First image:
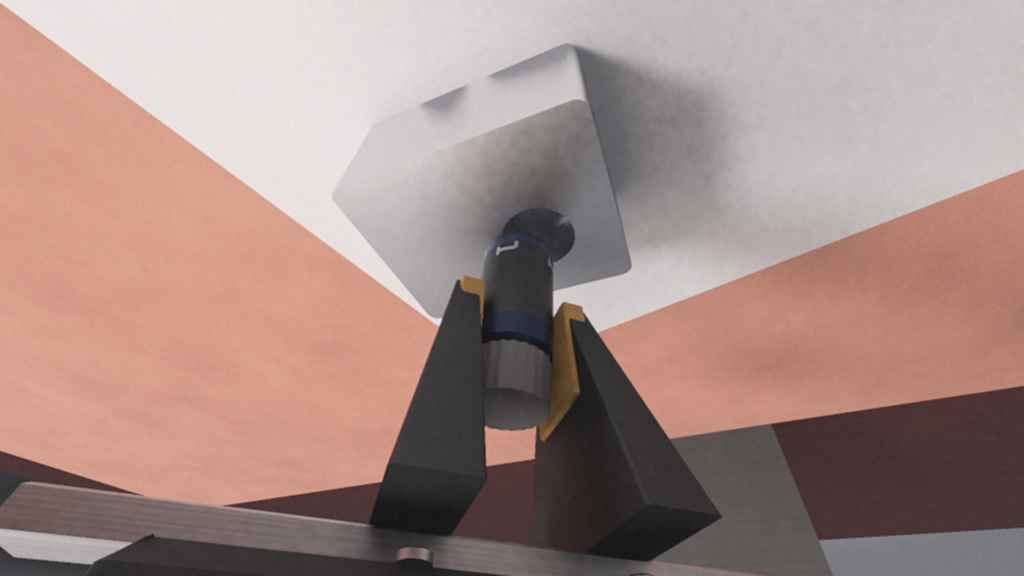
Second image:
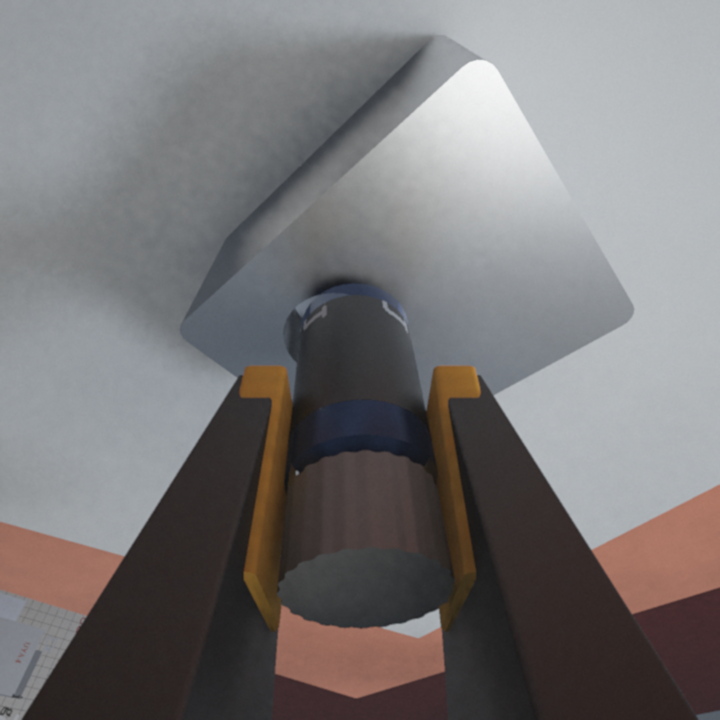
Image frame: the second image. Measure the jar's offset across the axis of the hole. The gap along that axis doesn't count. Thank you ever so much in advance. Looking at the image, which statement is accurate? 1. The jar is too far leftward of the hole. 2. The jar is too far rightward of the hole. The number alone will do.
2
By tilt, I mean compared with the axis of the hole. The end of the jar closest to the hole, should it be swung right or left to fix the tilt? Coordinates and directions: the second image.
It should be swung right.
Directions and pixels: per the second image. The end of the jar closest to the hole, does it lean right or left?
It leans left.
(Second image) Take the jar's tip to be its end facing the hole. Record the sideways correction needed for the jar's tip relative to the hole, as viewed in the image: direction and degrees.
Right, 2°
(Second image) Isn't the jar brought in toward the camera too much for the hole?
Yes
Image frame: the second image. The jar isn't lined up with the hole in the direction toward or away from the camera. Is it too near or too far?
Too near
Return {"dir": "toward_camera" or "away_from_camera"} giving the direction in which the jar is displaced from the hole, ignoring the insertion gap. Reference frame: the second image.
{"dir": "toward_camera"}
